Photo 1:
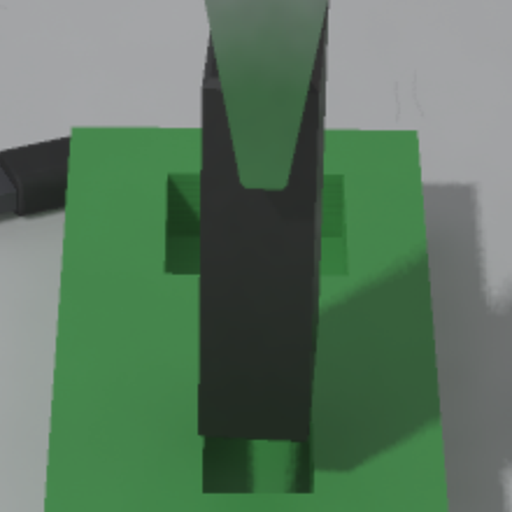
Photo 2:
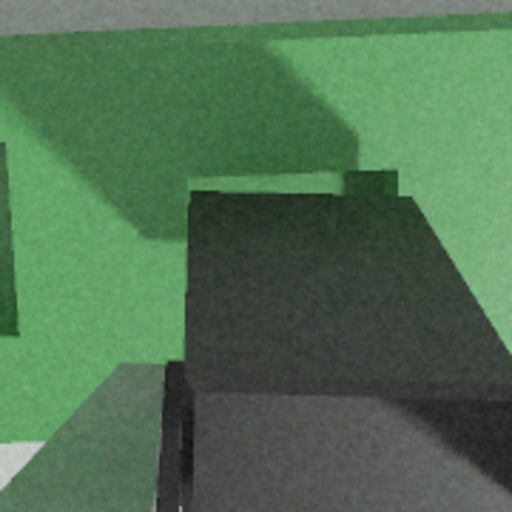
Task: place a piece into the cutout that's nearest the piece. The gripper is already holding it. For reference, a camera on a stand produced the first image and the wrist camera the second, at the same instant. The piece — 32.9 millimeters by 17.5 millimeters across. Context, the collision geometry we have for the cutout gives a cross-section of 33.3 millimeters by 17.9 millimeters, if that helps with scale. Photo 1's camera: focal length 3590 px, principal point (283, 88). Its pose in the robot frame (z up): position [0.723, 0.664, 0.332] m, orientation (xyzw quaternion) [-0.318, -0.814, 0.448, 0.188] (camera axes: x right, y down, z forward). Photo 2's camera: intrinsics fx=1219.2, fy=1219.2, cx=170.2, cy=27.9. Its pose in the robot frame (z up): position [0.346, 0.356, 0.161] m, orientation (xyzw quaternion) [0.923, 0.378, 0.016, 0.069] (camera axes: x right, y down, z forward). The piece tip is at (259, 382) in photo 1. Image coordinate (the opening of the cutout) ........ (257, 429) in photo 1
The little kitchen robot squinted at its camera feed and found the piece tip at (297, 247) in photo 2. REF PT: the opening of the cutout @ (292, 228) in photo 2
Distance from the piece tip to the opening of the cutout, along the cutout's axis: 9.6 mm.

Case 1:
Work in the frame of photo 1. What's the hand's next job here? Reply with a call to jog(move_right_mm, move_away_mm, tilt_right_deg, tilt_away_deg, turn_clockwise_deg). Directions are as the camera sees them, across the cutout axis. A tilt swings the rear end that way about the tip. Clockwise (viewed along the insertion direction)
jog(-0.1, 0.0, 0, 0, -4)
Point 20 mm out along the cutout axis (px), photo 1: (260, 330)
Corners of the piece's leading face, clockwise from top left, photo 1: (219, 325), (310, 329), (301, 442), (205, 437)
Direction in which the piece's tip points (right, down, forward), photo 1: [-0.02, 0.85, 0.53]
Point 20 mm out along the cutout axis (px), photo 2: (303, 271)
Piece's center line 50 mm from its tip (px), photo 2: (334, 393)
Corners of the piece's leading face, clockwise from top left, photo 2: (196, 196), (402, 201), (397, 299), (194, 293)
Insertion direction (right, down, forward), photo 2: [0.02, -0.14, 0.99]
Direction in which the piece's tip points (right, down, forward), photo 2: [0.02, -0.14, 0.99]
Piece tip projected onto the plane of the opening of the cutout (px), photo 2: (292, 228)
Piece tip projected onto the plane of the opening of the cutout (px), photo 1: (258, 429)
